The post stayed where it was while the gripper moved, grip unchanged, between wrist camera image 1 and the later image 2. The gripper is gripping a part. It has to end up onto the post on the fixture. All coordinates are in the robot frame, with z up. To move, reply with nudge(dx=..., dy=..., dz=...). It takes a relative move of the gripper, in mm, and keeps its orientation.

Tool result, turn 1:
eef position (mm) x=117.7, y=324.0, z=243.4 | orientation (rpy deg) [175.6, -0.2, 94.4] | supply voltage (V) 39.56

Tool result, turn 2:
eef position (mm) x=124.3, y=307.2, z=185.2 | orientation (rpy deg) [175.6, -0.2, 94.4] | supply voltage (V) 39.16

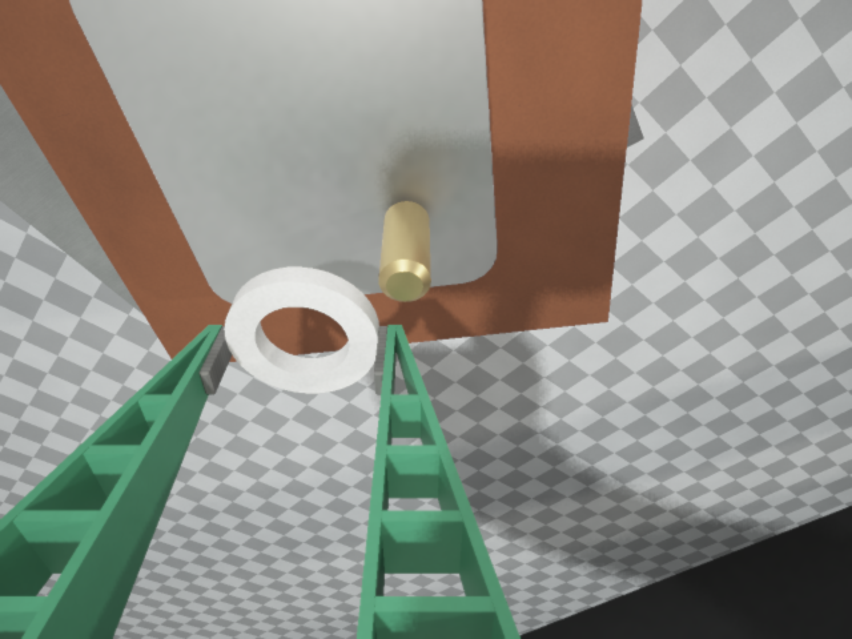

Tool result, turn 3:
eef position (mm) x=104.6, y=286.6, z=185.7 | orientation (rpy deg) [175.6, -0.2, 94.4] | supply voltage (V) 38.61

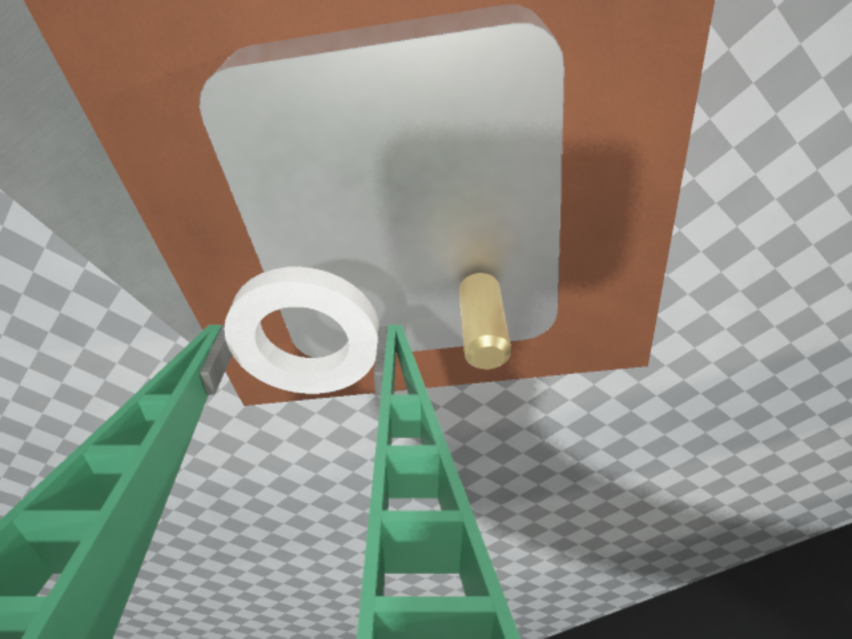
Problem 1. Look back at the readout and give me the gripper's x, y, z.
x=104.6, y=286.6, z=185.7
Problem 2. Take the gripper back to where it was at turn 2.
nudge(dx=19.7, dy=20.6, dz=-0.5)
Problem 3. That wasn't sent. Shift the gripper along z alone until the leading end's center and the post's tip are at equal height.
nudge(dx=0.0, dy=0.0, dz=-1.9)
